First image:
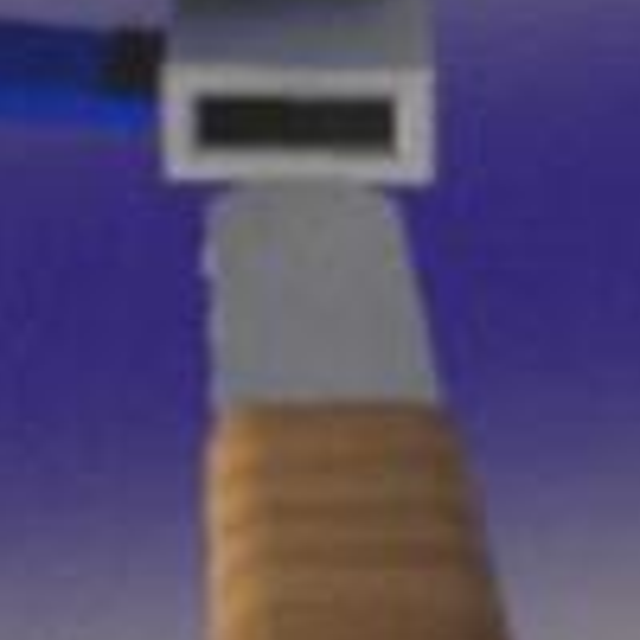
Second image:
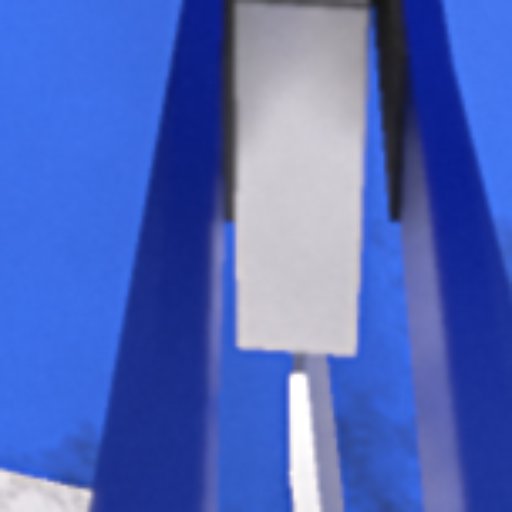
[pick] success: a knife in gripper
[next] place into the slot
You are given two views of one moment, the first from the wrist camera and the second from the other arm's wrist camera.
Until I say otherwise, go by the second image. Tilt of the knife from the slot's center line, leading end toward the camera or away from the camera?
toward
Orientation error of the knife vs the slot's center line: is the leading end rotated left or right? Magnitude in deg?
left, 5°
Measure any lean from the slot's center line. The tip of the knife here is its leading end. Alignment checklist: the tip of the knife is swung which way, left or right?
left
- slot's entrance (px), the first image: (298, 125)
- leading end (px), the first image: (297, 183)
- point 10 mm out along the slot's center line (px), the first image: (297, 173)
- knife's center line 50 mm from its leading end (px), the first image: (331, 430)
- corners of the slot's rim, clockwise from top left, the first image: (197, 99), (399, 101), (398, 150), (198, 148)
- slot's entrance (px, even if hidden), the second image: (305, 247)
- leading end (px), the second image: (300, 342)
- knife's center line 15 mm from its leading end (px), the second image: (314, 453)
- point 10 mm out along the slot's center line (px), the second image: (304, 333)
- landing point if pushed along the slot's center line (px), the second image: (301, 247)
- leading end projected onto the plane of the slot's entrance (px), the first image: (298, 129)
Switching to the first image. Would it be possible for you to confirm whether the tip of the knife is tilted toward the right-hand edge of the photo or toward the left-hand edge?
It is tilted toward the left-hand edge.
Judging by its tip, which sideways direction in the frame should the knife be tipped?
Right
